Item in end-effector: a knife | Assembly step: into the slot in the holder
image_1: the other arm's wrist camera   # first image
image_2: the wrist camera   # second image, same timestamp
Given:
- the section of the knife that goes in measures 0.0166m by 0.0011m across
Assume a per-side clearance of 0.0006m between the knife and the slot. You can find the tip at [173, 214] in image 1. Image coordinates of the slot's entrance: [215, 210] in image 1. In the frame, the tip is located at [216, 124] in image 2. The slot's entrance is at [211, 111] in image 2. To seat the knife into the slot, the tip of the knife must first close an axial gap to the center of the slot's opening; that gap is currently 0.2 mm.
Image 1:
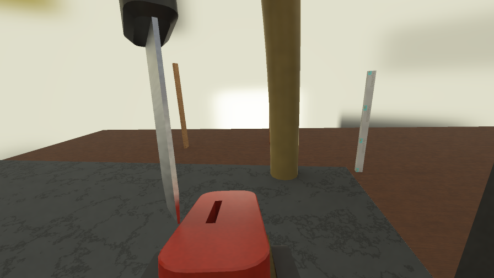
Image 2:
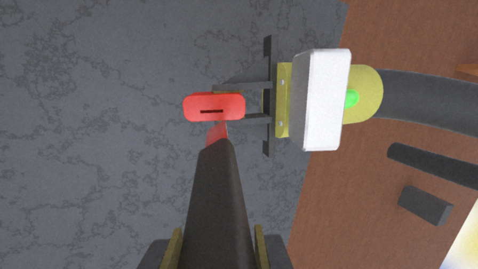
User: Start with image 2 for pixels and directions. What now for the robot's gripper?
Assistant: Tilt the knife's back end 3 degrees left and 4 degrees toward the top of the picture, pivoting on its tip. Twist it 30 degrees clockwise, as seen from its back end. Move the knife 3 mm left and 11 mm toward the top of the picture. Then guide it straight in.
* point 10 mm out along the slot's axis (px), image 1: [214, 175]
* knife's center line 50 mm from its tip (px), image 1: [148, 22]
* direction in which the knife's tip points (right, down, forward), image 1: [0.10, 0.99, 0.06]
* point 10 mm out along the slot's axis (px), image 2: [210, 113]
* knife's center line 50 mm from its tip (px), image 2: [216, 153]
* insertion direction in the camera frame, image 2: [-0.04, -0.31, 0.95]
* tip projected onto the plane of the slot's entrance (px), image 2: [216, 124]
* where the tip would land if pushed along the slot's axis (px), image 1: [173, 215]
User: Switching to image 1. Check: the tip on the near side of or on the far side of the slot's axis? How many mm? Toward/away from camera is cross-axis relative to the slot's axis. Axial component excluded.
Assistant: 0 mm
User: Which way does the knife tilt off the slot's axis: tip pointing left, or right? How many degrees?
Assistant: right, 5 degrees
